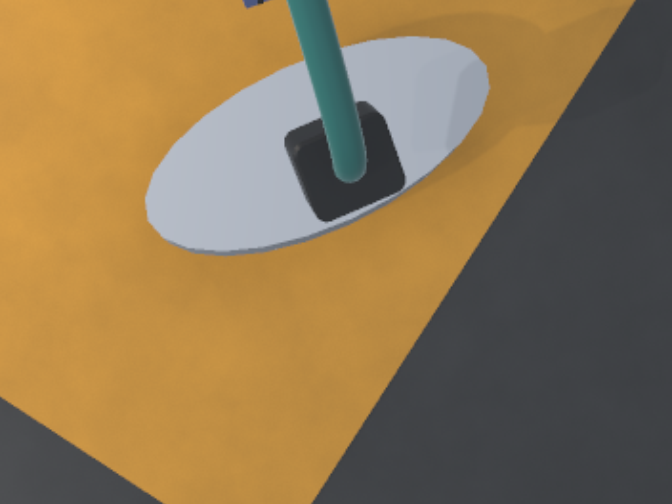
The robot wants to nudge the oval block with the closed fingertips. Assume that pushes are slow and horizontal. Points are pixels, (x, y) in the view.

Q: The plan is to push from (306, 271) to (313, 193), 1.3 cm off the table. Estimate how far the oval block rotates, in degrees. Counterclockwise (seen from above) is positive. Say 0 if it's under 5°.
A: 0

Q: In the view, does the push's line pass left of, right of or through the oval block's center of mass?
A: Through it

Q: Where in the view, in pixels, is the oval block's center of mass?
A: (316, 148)
